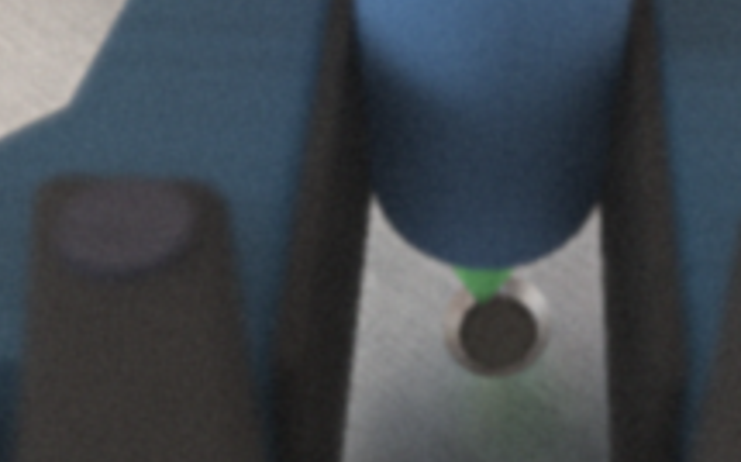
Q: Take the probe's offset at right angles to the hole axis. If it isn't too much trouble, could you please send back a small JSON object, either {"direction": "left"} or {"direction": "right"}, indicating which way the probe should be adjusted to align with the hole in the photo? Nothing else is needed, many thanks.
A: {"direction": "right"}

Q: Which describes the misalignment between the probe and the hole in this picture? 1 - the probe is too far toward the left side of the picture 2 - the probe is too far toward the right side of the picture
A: 1

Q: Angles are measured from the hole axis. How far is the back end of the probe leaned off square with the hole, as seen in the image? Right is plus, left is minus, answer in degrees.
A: 6°

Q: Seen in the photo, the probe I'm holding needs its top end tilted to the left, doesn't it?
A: Yes
